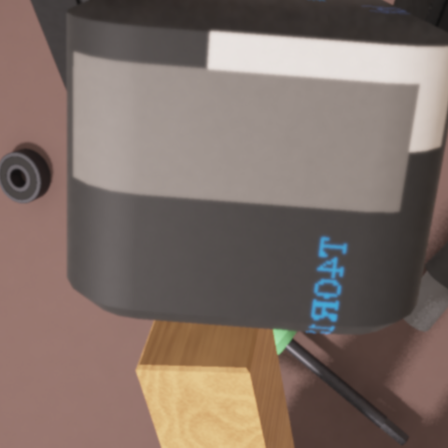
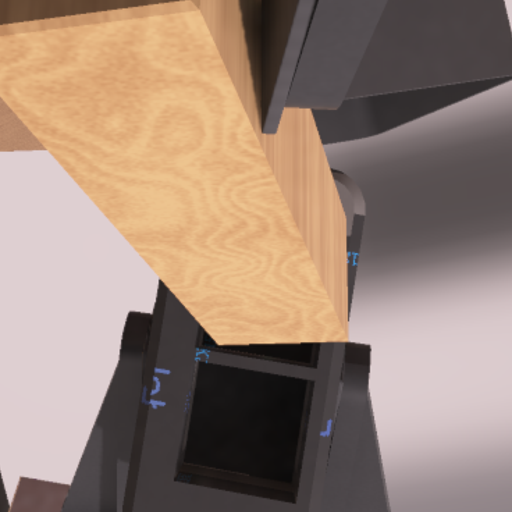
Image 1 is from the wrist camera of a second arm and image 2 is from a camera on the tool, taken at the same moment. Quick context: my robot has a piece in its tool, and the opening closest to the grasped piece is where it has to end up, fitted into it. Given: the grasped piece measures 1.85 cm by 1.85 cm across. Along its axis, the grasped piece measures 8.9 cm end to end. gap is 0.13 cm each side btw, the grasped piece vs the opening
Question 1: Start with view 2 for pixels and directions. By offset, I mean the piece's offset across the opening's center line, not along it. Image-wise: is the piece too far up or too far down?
Too far up
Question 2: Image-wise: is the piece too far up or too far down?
Too far up
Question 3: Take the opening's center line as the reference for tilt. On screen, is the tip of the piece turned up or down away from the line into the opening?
down
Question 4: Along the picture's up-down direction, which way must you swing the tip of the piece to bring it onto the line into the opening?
Upward
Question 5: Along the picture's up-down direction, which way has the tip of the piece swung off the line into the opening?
Downward
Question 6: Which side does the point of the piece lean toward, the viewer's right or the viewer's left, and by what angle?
The viewer's right, 11°
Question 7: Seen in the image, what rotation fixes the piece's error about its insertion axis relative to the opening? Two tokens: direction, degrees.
clockwise 10
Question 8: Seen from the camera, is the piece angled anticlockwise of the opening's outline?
Yes
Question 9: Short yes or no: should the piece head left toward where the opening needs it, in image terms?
Yes
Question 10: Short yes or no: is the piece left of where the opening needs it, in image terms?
No
